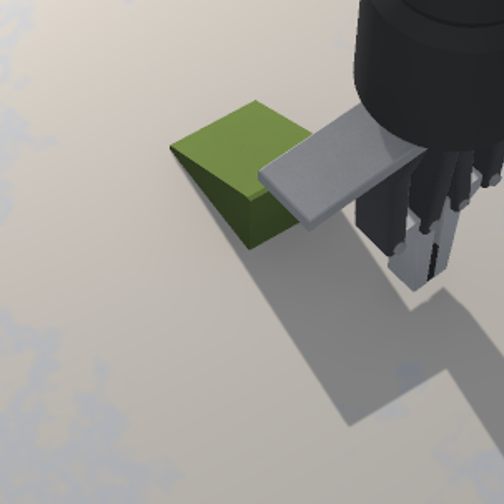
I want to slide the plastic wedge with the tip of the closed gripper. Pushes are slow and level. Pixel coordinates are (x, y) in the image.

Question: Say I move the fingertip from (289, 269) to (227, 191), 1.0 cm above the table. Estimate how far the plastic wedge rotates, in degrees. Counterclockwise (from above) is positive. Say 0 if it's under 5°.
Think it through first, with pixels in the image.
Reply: In the image, it goes mostly up.
The center of mass is at (264, 172).
The push's line passes left of the center of mass.
Pushing up, left of the center of mass, turns it clockwise.
Answer: -30
